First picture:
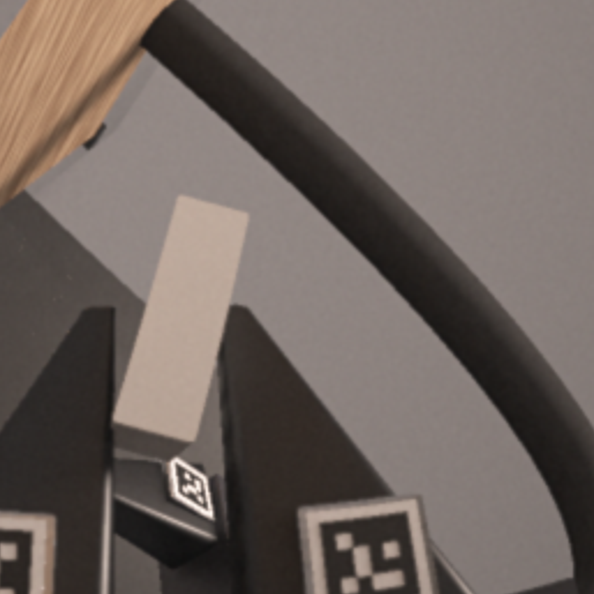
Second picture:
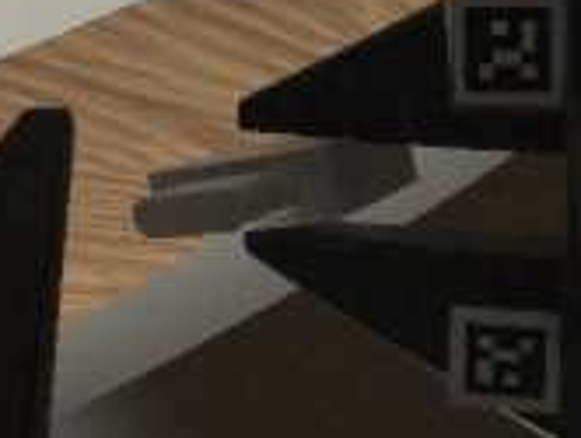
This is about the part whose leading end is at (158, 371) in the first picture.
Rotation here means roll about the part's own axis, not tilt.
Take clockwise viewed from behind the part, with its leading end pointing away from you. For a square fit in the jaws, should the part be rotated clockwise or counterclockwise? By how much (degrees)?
16 degrees counterclockwise
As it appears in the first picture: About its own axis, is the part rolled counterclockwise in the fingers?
No
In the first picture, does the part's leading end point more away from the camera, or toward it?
Away
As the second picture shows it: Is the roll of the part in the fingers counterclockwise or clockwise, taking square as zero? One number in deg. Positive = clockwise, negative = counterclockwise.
-16
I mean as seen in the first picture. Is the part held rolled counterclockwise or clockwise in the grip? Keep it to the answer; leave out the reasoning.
Clockwise
